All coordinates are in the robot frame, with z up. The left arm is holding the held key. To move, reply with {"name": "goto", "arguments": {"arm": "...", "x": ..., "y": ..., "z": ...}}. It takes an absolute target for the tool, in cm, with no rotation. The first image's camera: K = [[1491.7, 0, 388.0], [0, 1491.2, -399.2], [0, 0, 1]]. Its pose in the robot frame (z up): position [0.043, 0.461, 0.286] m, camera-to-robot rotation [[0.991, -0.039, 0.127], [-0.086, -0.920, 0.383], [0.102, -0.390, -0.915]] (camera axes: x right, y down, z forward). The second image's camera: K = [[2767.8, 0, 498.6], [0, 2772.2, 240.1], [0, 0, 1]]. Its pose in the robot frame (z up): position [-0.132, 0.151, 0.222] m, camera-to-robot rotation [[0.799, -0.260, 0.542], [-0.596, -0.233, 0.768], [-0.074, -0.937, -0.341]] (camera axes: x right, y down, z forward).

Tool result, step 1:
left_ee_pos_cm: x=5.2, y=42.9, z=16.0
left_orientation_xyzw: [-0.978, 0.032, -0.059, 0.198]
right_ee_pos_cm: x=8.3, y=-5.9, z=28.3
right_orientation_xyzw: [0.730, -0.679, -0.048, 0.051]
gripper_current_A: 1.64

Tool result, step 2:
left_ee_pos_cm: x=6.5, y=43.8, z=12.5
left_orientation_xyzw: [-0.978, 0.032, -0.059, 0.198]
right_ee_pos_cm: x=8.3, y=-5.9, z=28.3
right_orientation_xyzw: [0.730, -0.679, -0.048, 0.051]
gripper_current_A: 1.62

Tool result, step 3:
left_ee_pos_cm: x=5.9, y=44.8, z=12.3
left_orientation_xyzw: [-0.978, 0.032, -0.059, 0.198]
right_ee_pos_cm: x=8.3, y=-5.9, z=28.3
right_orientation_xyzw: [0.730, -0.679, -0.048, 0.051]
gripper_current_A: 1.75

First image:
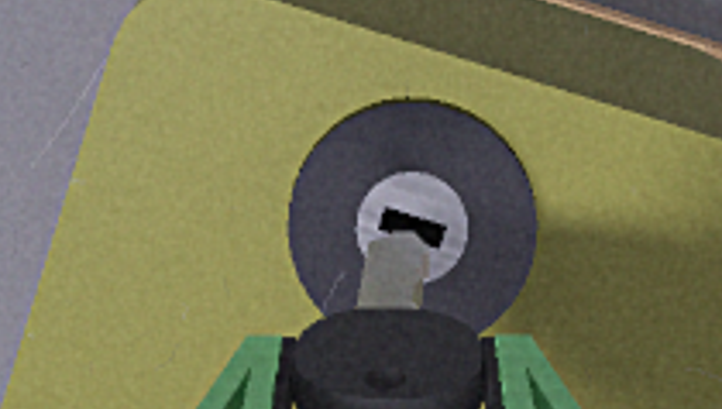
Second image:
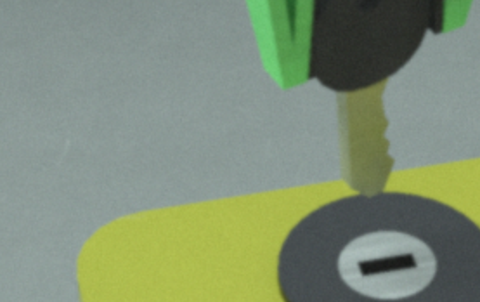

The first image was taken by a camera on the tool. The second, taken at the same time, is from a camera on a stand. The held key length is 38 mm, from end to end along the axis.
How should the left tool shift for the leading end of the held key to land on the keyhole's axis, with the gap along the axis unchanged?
{"name": "goto", "arguments": {"arm": "left", "x": 6.0, "y": 44.5, "z": 12.2}}

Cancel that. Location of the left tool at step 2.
x=6.5, y=43.8, z=12.5

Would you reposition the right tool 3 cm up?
{"name": "goto", "arguments": {"arm": "right", "x": 8.3, "y": -5.9, "z": 31.3}}
